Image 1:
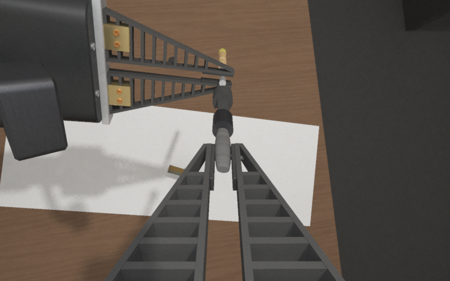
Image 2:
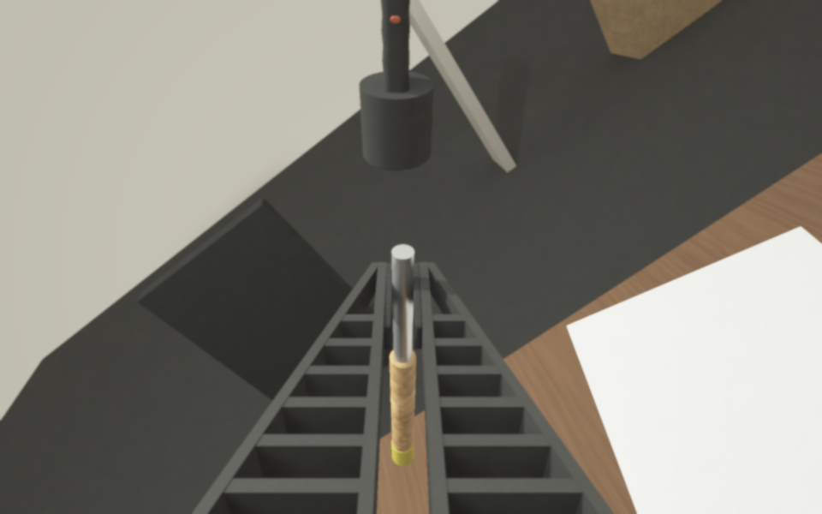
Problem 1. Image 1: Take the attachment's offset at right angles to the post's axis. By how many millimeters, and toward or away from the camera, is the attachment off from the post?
1.2 mm toward the camera.
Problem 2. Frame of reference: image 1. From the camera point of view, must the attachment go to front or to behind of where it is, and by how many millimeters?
To behind, 1.2 mm
